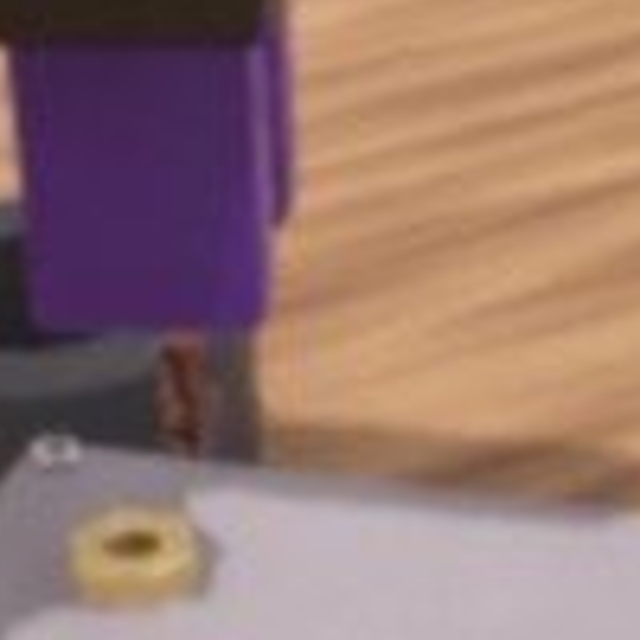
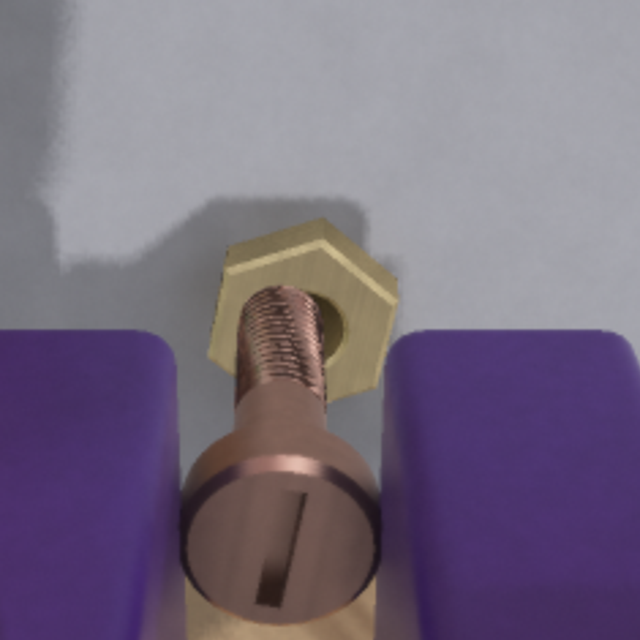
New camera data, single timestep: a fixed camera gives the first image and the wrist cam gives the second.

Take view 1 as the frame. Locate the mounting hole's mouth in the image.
(131, 541)
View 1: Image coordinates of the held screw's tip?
(190, 439)
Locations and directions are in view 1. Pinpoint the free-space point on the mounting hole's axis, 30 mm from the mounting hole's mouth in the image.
(109, 261)
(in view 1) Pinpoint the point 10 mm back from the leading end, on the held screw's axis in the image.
(183, 347)
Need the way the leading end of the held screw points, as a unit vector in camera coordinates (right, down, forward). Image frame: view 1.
[0.05, 0.83, 0.55]
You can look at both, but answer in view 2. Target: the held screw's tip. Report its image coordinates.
(280, 321)
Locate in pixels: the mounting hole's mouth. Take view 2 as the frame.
(302, 332)
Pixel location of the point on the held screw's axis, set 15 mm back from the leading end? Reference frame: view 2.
(280, 455)
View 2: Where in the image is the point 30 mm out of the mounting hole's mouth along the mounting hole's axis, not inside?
(292, 606)
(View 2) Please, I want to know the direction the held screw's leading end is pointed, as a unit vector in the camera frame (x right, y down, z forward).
[0.00, -0.51, 0.86]
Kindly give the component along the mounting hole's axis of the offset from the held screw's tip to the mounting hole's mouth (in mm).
10.8
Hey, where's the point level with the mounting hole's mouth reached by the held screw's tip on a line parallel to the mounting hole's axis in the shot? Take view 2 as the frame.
(284, 246)
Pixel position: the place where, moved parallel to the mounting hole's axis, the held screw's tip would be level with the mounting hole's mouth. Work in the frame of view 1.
(196, 536)
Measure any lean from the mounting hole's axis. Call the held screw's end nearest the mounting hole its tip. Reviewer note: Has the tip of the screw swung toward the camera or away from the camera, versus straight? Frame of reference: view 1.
The tip has swung 2° away from the camera.
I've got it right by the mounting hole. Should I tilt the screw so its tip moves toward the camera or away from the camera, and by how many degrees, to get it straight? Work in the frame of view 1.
Tip toward the camera, 2°
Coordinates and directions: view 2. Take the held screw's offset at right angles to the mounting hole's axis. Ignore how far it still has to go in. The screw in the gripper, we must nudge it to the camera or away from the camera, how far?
Away from the camera, 6.1 mm.
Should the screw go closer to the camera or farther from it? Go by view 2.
Farther
